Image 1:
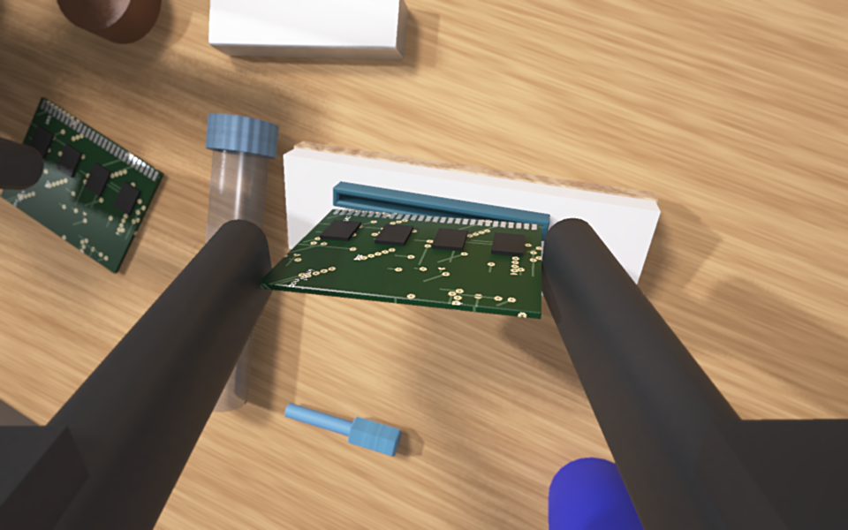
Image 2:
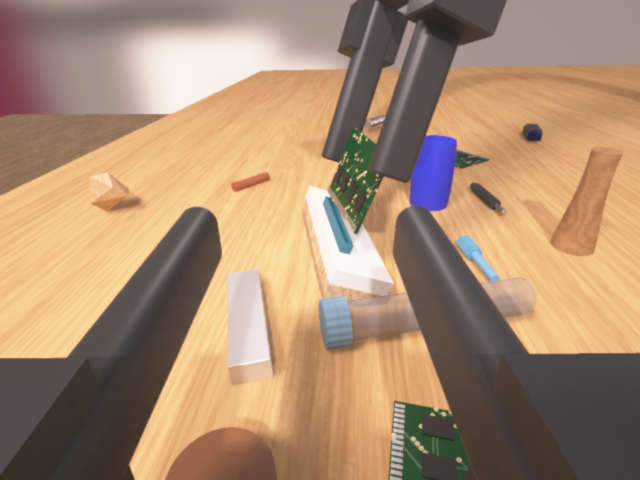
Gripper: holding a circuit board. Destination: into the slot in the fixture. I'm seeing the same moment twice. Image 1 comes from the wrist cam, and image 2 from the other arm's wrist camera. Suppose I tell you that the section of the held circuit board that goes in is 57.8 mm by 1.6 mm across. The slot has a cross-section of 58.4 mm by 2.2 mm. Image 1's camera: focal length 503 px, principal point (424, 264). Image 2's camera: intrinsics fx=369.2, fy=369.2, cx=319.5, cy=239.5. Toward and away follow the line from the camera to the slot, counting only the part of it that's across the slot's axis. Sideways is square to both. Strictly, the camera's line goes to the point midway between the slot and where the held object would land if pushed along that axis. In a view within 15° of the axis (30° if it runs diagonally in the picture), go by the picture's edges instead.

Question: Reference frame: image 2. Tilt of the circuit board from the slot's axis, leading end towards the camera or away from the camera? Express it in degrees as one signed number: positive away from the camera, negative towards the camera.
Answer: -2
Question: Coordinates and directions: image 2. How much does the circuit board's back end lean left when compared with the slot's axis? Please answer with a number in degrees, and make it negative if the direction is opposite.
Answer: 1
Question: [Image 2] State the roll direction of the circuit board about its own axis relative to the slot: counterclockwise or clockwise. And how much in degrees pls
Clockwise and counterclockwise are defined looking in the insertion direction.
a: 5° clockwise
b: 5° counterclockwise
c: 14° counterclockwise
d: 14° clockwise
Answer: b
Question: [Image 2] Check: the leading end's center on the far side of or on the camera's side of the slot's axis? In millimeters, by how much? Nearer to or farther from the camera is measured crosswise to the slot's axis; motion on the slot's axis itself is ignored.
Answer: 0 mm
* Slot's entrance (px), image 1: (435, 214)
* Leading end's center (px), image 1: (433, 218)
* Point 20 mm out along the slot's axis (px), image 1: (418, 243)
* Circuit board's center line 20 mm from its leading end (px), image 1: (417, 250)
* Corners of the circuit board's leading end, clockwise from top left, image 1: (335, 208), (538, 224), (537, 229), (336, 213)
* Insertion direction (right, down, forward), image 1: [0.23, -0.45, 0.86]
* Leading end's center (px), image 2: (340, 211)
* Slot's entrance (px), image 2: (338, 217)
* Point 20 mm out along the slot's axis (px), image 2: (351, 186)
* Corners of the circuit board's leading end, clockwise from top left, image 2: (327, 192), (329, 193), (356, 234), (353, 233)
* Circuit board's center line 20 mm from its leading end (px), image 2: (353, 179)
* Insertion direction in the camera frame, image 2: [-0.36, 0.83, 0.42]
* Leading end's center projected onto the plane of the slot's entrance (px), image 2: (337, 217)
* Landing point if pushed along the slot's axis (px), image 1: (436, 213)
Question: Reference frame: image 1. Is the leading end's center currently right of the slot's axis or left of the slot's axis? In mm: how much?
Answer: 0 mm
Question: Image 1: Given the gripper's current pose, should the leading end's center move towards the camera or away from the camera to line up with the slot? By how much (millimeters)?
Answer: 0 mm
